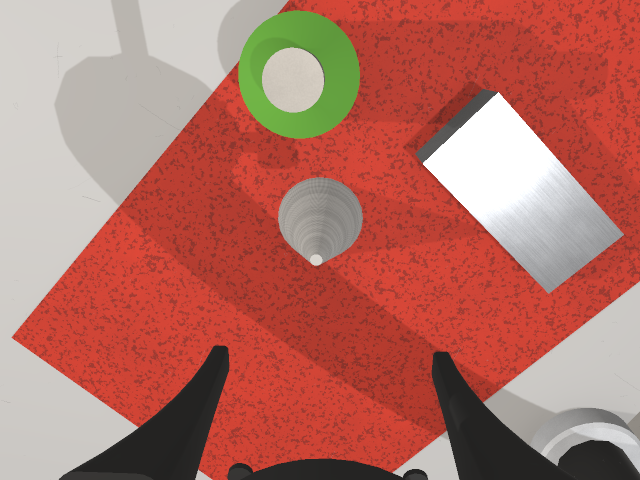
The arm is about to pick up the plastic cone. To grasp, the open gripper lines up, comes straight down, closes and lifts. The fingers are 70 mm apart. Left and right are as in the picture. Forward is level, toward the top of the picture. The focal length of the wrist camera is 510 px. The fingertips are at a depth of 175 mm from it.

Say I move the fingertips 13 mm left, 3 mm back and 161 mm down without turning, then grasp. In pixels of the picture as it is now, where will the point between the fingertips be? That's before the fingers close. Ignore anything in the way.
(313, 222)

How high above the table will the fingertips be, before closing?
56 mm

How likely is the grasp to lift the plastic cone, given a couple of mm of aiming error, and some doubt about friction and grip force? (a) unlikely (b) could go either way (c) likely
a

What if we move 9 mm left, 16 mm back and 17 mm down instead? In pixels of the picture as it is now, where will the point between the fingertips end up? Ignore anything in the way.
(306, 371)

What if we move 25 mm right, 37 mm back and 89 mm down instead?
(378, 326)

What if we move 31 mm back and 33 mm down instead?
(331, 379)

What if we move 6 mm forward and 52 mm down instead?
(330, 281)
